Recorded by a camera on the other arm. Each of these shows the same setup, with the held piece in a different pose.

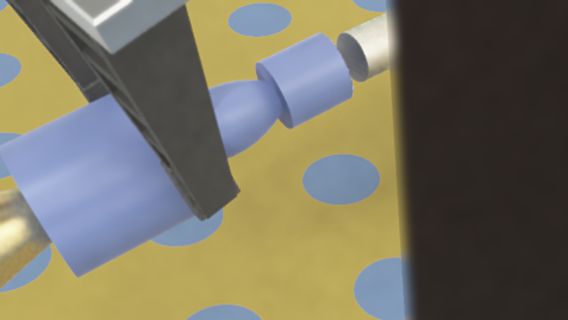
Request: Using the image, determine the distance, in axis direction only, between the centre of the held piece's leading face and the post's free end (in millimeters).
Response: 4.8

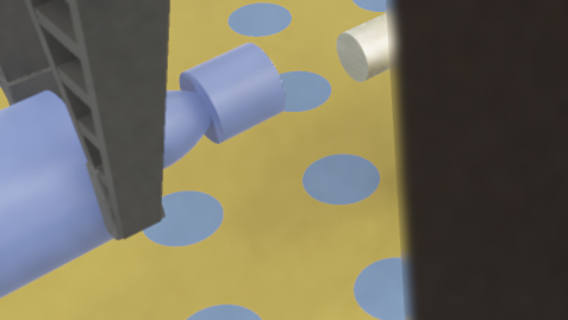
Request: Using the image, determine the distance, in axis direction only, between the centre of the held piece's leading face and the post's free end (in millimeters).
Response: 25.6

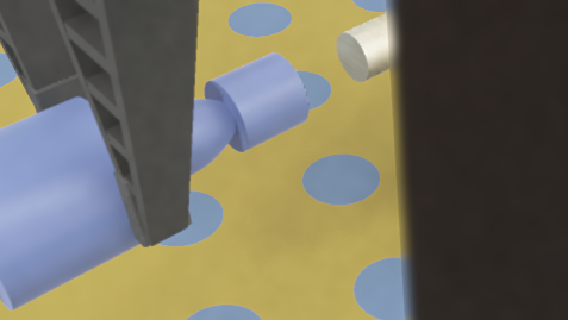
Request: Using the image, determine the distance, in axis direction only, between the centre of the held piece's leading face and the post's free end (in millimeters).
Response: 21.1

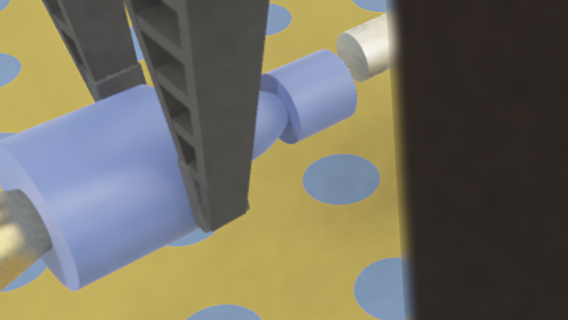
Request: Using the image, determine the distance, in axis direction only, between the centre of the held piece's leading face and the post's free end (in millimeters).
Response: 7.9

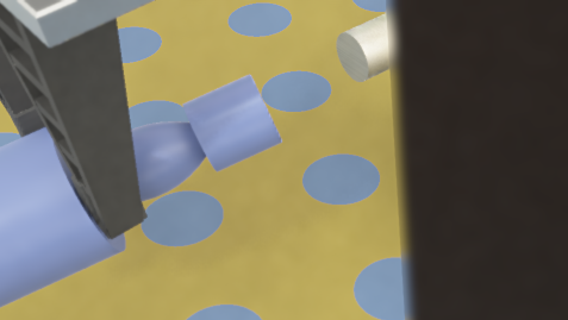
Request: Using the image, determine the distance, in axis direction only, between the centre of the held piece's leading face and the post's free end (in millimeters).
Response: 27.0

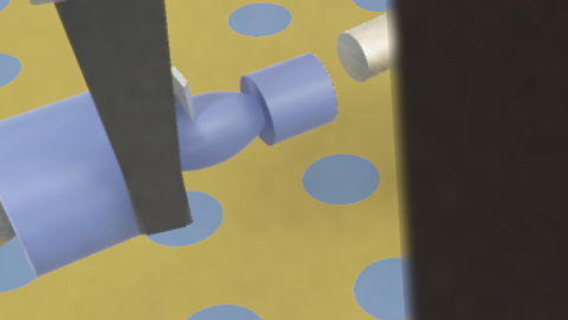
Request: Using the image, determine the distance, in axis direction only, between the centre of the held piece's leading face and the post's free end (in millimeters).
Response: 11.0
